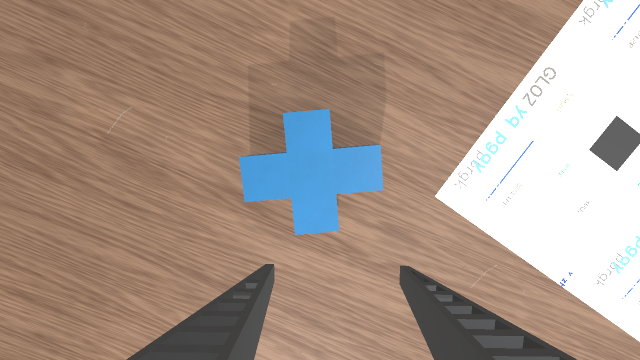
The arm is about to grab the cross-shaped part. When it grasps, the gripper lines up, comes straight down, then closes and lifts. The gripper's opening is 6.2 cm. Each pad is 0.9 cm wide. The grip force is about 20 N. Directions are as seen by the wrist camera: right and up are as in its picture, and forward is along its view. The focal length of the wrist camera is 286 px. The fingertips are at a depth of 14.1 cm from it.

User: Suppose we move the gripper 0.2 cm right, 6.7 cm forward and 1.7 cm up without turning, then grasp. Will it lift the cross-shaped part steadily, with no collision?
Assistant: Yes.

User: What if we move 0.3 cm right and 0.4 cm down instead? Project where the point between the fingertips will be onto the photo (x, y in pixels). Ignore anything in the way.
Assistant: [343, 281]

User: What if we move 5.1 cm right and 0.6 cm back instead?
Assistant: [445, 277]

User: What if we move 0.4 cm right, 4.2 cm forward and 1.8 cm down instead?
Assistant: [338, 280]
